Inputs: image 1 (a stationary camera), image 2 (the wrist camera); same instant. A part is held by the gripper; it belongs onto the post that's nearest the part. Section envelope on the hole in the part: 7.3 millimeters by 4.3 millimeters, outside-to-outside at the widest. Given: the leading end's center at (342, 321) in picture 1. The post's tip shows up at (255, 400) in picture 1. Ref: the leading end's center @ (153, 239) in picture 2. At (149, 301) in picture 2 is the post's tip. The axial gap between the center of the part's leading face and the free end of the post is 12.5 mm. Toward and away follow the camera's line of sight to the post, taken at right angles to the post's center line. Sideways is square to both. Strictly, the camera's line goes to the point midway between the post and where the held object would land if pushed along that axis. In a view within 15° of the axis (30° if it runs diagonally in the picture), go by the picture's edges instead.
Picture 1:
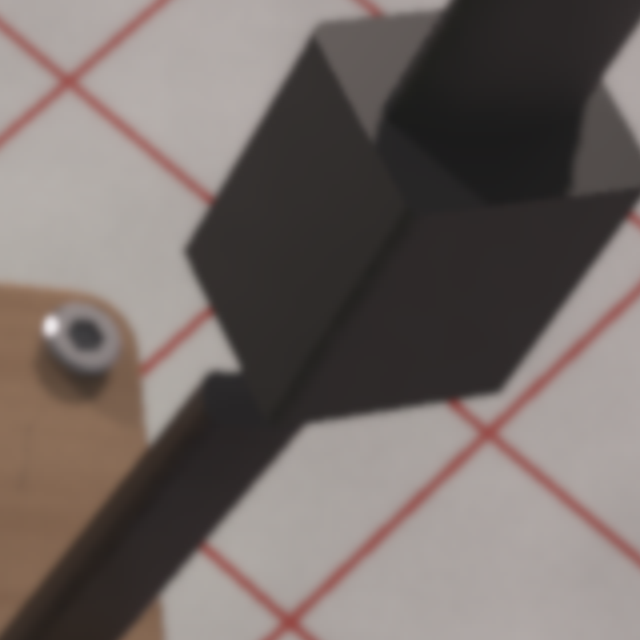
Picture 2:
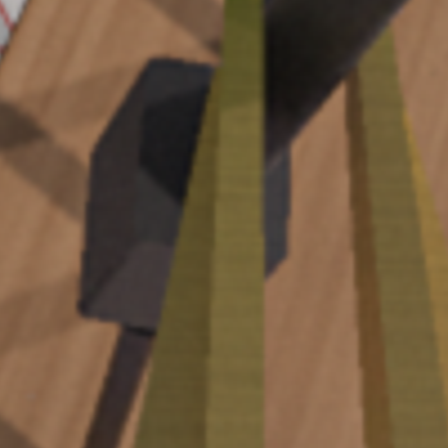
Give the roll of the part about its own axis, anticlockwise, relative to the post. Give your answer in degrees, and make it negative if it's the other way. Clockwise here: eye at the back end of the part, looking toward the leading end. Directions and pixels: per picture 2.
16.4

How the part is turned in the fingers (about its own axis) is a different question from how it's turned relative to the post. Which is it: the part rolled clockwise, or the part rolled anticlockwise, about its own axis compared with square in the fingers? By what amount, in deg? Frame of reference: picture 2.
Clockwise, 0.9°

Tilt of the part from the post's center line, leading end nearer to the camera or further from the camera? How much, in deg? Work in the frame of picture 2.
Further, 1.4°

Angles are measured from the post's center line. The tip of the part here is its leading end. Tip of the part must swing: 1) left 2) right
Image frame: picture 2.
2

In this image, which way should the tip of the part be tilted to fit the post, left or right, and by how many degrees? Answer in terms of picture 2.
Right, 8.4 degrees

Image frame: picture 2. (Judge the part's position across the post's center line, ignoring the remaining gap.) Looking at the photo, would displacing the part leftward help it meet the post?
No
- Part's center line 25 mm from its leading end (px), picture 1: (531, 33)
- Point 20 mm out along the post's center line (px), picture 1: (392, 234)
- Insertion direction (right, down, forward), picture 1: [-0.29, 0.46, 0.84]
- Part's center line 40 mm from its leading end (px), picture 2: (295, 51)
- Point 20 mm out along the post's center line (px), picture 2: (180, 207)
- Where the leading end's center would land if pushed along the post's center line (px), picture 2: (135, 295)
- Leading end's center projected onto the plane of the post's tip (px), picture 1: (258, 421)

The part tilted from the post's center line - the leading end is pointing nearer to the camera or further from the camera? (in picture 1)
Nearer

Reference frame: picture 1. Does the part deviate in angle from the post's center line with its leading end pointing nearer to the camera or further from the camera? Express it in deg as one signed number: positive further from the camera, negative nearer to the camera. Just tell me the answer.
-7.1
